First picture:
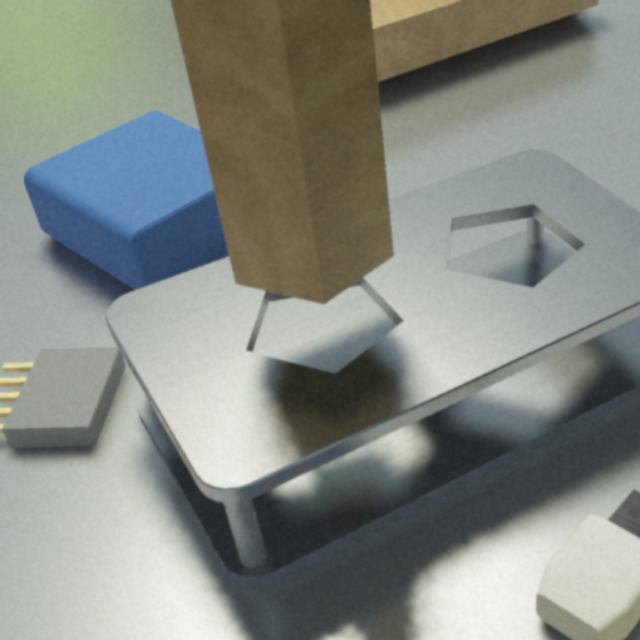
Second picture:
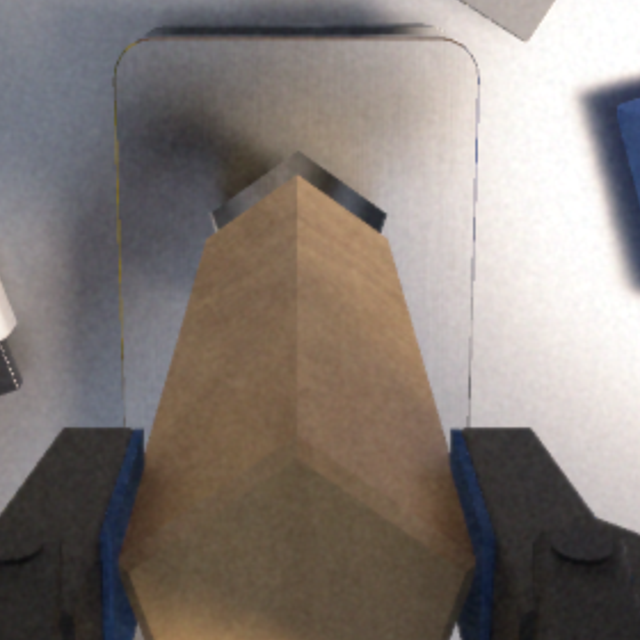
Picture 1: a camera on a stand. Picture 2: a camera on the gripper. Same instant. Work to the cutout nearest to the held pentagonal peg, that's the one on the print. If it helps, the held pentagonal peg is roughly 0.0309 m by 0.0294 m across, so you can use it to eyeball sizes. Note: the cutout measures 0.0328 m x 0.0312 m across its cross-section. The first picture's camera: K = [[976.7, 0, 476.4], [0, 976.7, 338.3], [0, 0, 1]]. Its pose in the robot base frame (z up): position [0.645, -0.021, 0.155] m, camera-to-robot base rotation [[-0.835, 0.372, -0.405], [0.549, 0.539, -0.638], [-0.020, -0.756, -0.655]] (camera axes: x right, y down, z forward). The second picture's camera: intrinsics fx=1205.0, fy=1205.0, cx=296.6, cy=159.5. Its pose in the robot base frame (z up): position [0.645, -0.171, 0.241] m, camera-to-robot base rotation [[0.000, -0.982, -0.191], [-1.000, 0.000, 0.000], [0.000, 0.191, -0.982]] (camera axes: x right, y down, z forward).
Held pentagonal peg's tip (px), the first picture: [313, 259]
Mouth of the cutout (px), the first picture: [322, 319]
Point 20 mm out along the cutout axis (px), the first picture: [309, 240]
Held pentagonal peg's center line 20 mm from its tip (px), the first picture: [299, 172]
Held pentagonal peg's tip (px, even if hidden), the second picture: [297, 265]
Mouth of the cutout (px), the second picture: [298, 242]
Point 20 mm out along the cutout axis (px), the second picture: [298, 272]
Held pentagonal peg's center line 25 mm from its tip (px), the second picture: [297, 311]
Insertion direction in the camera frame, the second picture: [0.00, -0.19, 0.98]
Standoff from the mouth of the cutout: 15.5 mm
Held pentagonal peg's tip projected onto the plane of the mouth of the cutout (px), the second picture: [297, 242]
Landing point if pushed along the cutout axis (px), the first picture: [322, 320]

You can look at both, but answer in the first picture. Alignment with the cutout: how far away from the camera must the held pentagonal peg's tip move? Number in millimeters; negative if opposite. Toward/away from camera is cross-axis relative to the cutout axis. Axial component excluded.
0.2
